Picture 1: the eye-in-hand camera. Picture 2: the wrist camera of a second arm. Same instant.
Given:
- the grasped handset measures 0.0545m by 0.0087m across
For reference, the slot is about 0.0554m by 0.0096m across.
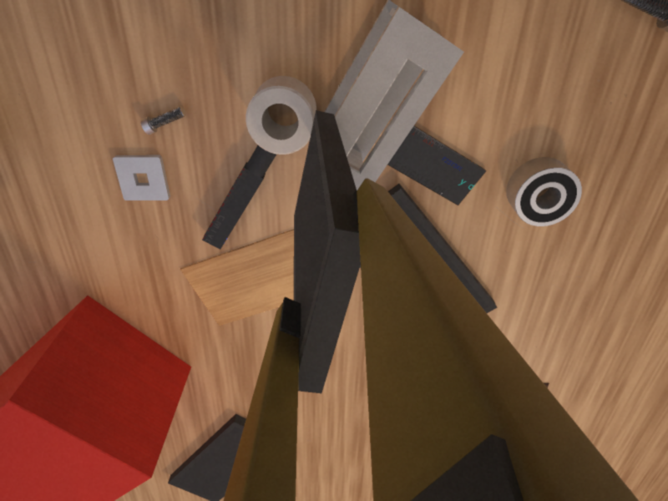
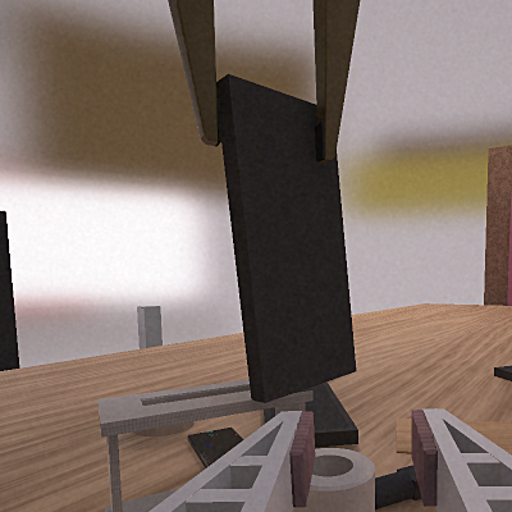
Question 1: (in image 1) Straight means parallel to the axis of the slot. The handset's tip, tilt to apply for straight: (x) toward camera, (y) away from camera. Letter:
x

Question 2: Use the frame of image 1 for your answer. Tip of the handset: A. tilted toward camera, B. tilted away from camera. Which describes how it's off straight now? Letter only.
B

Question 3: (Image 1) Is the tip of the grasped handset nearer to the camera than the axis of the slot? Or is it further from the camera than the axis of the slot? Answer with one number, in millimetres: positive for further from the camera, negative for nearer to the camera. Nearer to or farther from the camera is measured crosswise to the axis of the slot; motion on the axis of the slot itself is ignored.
20.7

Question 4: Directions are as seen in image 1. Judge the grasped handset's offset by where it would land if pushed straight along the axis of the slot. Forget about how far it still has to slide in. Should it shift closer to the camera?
Yes

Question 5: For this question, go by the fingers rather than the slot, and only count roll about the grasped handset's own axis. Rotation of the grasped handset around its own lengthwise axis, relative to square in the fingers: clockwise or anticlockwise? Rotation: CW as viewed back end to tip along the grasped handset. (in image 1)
anticlockwise

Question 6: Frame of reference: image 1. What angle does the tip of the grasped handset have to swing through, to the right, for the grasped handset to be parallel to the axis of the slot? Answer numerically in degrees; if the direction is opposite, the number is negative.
4.6

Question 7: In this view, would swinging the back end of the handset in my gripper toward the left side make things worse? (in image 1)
No

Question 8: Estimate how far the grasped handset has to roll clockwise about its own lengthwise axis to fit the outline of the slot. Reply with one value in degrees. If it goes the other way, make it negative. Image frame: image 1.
17.1

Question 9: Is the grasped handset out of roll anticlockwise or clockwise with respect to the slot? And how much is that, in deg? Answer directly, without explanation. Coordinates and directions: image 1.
anticlockwise, 17.1 deg
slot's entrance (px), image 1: (382, 119)
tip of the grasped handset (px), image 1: (312, 167)
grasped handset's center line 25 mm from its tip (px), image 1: (314, 186)
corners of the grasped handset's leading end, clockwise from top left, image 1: (315, 110), (334, 114), (310, 217), (293, 214)
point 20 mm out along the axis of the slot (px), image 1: (386, 132)
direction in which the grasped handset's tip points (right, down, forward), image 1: [-0.07, -0.50, 0.86]
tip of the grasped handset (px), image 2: (308, 384)
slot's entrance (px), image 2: (214, 392)
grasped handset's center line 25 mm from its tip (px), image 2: (303, 327)
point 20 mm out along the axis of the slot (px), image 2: (212, 345)
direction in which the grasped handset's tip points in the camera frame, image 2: [0.09, 0.99, 0.10]
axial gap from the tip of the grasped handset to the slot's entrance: 1.9 mm
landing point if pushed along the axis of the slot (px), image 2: (309, 389)
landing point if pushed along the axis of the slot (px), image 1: (313, 165)

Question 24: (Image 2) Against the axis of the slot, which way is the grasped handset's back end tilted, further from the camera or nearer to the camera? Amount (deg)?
further, 1.2 deg

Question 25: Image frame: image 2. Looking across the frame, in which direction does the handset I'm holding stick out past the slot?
To the right.
